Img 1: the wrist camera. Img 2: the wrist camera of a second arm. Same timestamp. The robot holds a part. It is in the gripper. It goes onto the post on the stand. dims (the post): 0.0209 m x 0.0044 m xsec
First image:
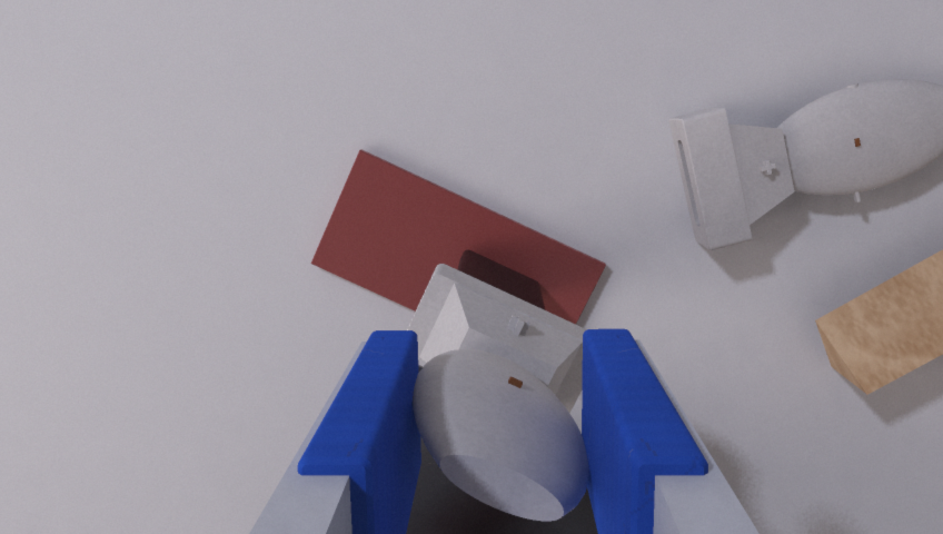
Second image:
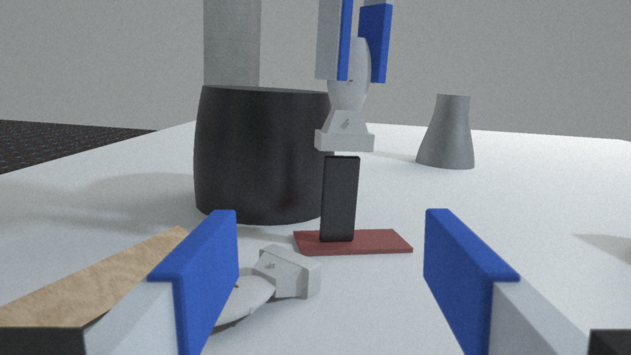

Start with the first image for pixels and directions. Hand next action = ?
It's lined up and straight, so slide it straight on.
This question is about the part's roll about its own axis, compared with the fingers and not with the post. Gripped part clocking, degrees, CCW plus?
-26°
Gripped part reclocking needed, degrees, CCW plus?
+26°
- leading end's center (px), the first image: [500, 333]
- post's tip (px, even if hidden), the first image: [500, 328]
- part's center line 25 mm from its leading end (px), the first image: [500, 378]
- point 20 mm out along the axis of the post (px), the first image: [500, 361]
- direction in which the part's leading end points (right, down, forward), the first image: [0.03, -0.19, 0.98]
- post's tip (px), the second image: [342, 155]
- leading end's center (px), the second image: [343, 149]
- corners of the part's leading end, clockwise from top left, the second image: [313, 146], [365, 147], [374, 152], [319, 151]
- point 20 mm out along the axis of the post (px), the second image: [345, 120]
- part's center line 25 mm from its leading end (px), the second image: [346, 104]
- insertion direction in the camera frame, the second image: [-0.06, 0.97, 0.24]
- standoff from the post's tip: 3.7 mm
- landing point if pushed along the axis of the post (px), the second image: [342, 155]
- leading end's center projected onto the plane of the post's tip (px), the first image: [500, 327]
